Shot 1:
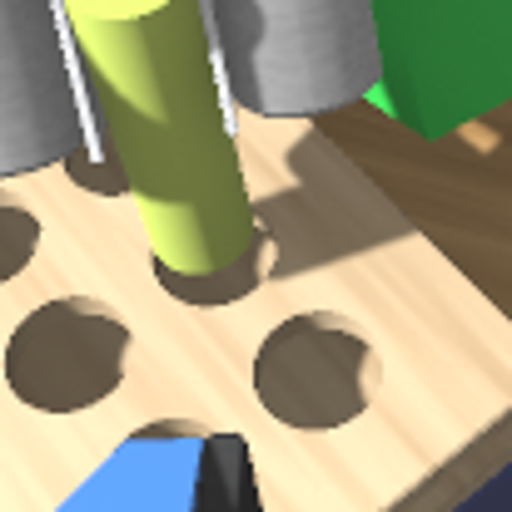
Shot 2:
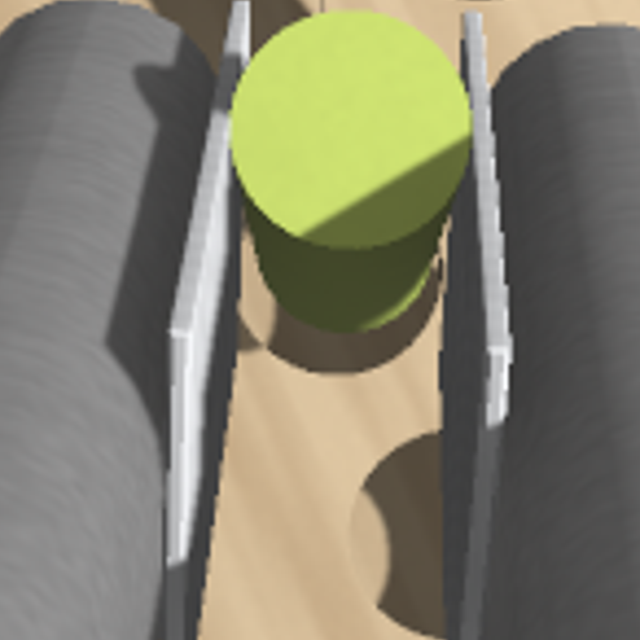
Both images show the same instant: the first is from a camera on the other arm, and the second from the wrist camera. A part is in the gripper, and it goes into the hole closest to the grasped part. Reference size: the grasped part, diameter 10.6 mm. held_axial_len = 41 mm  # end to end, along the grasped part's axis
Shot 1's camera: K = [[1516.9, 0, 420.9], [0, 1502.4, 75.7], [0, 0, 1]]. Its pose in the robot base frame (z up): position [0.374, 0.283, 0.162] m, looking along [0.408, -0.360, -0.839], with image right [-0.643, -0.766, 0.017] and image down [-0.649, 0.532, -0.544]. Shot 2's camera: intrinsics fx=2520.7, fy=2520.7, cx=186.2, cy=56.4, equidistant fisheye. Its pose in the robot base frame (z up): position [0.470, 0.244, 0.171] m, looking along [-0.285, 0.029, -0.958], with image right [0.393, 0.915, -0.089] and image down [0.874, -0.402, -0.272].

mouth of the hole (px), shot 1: [214, 251]
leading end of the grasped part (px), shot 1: [202, 228]
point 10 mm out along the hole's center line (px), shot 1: [199, 201]
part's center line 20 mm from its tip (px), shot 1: [168, 115]
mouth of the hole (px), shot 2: [336, 270]
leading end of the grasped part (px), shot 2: [344, 244]
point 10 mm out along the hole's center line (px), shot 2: [337, 250]
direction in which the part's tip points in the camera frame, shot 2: [0.06, 0.20, 0.98]
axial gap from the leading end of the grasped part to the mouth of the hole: 6 mm
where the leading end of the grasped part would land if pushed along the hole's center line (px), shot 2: [343, 257]
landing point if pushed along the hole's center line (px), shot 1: [211, 259]
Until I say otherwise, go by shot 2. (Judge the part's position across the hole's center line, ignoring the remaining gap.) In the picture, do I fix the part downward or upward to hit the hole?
Fix it downward in the picture.
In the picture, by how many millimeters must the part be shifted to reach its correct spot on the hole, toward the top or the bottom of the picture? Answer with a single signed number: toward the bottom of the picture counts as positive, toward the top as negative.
+1 mm
